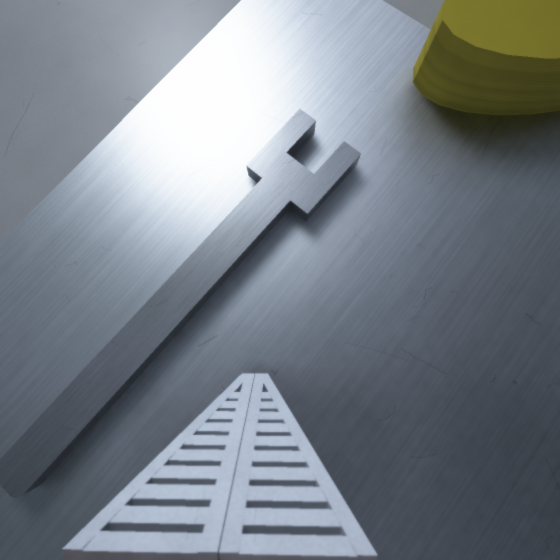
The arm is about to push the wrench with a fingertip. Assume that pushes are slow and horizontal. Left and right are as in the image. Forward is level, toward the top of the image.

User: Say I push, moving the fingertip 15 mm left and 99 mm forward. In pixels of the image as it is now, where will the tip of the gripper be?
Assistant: (221, 125)

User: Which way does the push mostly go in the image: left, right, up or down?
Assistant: up

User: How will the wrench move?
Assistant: It slides, and turns counterclockwise by about 25° (seen from above).

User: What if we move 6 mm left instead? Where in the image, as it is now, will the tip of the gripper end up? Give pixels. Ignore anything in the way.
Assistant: (237, 396)

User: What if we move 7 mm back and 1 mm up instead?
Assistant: (254, 421)
